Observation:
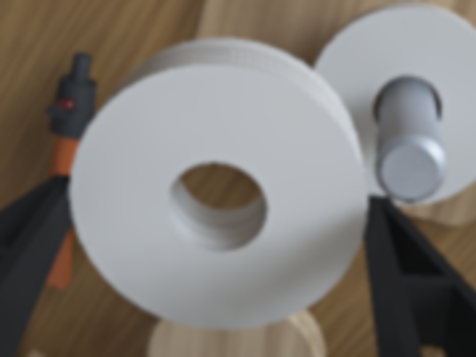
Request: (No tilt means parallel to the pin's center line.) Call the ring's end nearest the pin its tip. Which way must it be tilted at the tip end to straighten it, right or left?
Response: right
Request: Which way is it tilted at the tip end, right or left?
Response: left
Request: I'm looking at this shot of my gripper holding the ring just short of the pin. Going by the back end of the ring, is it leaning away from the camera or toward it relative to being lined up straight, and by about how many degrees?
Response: Away from the camera, 4°
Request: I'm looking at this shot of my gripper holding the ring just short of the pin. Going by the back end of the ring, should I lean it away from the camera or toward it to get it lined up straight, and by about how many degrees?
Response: Toward the camera, 4°
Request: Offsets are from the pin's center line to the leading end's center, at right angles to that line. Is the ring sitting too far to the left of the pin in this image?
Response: Yes
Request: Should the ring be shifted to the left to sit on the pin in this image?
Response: No
